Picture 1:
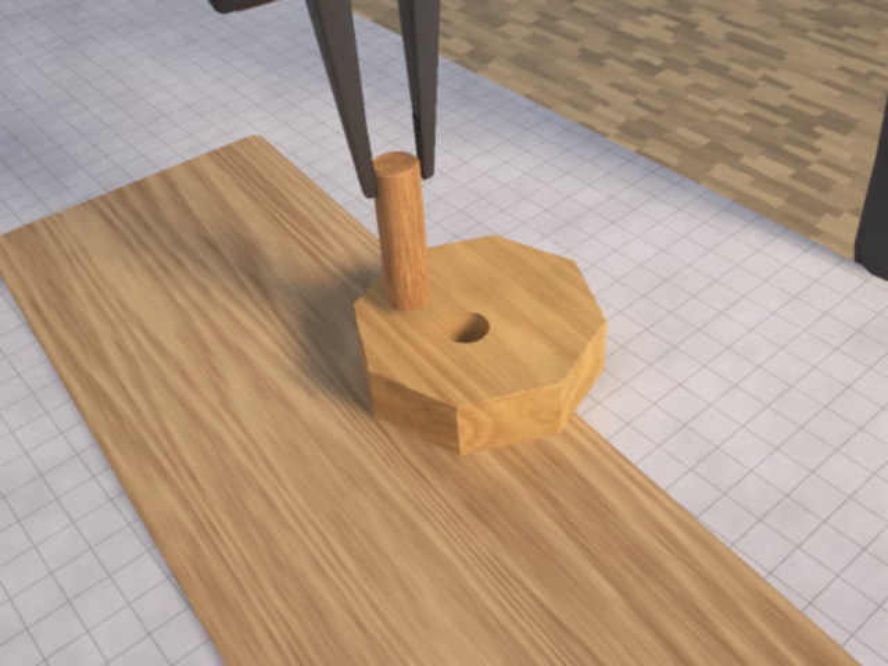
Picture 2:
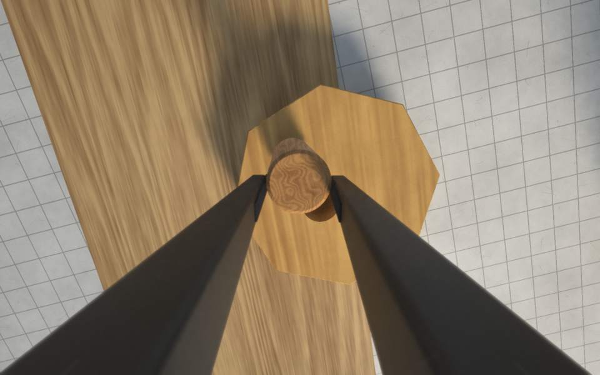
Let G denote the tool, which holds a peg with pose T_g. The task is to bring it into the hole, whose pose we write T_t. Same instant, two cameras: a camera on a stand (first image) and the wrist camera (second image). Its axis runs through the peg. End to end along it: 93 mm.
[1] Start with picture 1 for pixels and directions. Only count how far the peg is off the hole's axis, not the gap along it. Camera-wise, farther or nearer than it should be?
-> Farther

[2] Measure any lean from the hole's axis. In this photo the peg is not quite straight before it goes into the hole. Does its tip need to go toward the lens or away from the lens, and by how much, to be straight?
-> Away from the lens, 2.7°

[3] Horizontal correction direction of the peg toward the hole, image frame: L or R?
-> R
